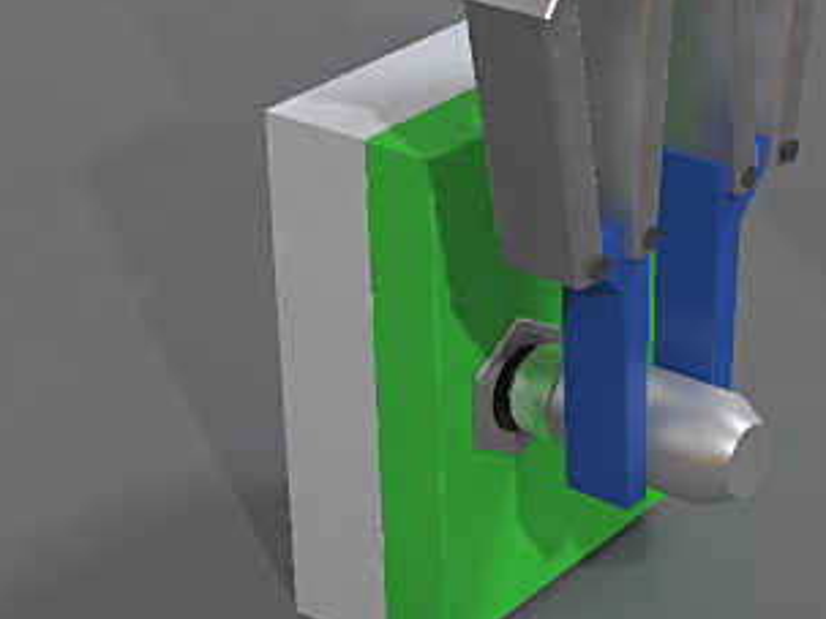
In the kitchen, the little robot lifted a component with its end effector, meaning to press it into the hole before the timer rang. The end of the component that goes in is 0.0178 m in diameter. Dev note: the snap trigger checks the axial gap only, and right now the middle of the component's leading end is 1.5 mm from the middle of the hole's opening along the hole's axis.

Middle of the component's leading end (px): (528, 383)
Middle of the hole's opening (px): (520, 387)
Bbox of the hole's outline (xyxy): [492, 344, 547, 431]
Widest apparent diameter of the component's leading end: 63 px
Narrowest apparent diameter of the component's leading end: 36 px
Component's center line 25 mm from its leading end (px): (629, 418)
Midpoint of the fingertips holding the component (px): (648, 459)
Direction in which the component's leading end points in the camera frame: [-0.77, -0.22, 0.60]
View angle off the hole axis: 57°
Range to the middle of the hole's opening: 48.0 cm
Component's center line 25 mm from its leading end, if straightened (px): (631, 420)
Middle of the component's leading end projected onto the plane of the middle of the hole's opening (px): (523, 381)
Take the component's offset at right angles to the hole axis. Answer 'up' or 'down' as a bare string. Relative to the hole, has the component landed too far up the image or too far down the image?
up
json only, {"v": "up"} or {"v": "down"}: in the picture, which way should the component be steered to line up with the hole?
{"v": "down"}
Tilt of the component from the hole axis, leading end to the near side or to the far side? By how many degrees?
2° to the far side
